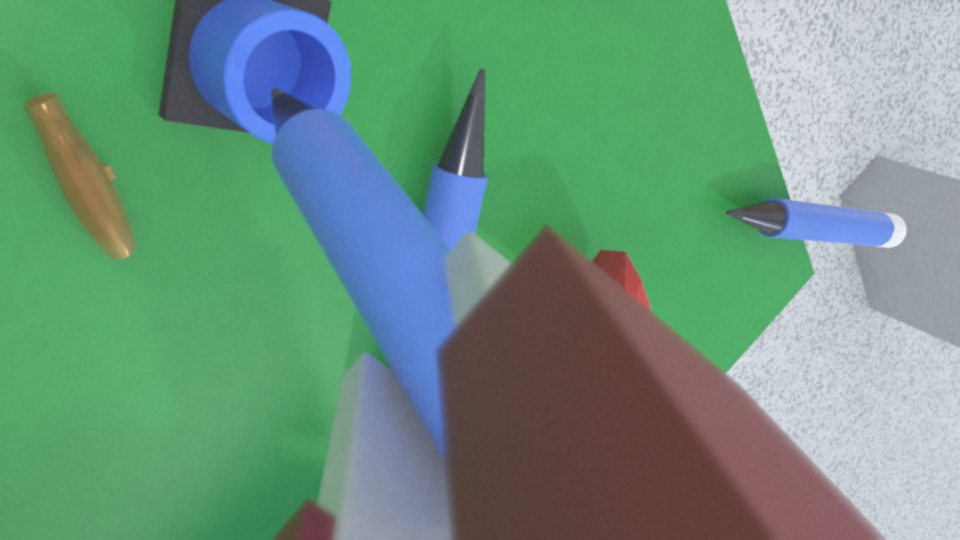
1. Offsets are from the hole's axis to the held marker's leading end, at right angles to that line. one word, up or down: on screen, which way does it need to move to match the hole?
up
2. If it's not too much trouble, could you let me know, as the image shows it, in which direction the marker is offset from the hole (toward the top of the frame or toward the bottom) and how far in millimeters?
Toward the bottom of the frame, 4.4 mm
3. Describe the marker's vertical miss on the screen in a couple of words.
Too far down
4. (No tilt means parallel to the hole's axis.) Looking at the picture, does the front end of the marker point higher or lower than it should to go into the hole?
higher
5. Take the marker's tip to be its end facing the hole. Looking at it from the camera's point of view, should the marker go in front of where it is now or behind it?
behind
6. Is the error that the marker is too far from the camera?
No
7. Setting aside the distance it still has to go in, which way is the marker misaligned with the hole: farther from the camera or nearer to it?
Nearer
